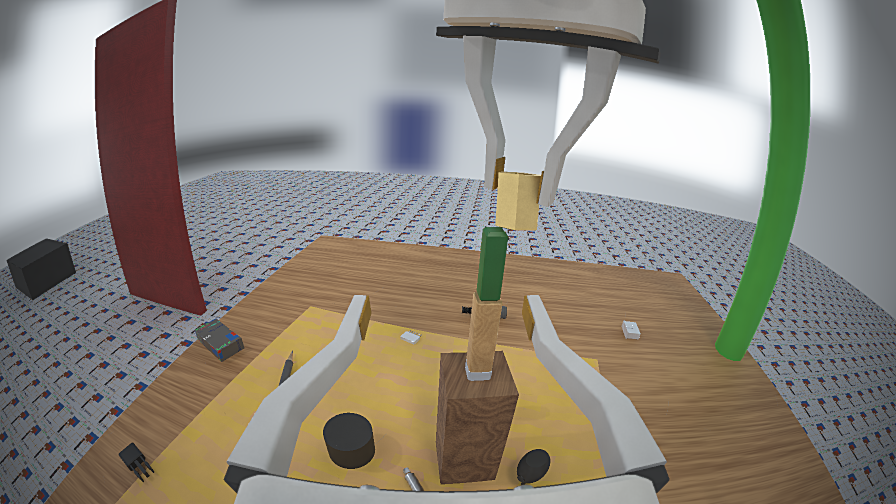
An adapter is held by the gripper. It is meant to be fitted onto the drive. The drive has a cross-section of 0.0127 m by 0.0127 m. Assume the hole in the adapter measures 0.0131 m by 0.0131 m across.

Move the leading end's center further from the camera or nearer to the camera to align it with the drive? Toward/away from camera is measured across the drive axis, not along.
Nearer
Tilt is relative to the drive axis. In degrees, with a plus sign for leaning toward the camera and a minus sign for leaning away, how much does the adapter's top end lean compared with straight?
-6°
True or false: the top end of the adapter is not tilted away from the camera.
False
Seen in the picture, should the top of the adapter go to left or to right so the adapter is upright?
right
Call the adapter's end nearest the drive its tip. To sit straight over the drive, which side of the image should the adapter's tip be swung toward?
Left
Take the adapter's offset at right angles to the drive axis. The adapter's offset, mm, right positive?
12 mm
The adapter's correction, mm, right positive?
-12 mm
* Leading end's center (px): (516, 225)
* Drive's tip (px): (495, 229)
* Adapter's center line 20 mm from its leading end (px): (519, 191)
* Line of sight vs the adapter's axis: 78 degrees
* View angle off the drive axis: 71 degrees
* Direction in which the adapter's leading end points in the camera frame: [-0.03, 0.95, 0.31]
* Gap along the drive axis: 0.2 cm
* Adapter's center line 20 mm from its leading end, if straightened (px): (520, 192)
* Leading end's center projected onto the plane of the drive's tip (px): (516, 229)
